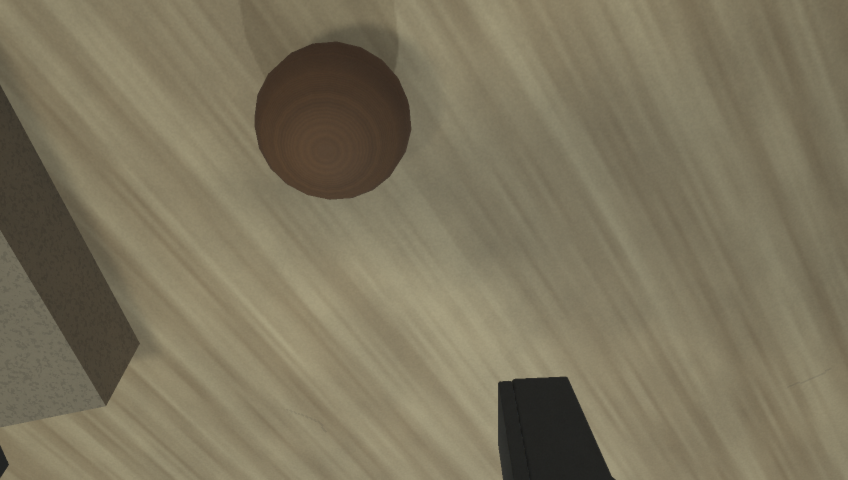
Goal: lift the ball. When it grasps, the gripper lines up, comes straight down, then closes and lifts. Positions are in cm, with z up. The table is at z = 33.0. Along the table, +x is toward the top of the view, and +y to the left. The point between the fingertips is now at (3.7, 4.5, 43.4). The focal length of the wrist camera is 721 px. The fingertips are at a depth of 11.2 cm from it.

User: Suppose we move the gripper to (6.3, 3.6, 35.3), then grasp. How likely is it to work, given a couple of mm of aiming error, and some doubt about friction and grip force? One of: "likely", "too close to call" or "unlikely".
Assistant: likely

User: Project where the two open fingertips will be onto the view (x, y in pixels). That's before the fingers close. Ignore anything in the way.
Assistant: (178, 102) and (508, 86)

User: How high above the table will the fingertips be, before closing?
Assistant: 2.3 cm

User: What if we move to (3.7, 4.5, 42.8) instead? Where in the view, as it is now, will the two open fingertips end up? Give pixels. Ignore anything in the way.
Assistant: (15, 407) and (494, 386)

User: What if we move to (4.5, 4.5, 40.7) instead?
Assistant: (59, 292) and (484, 273)
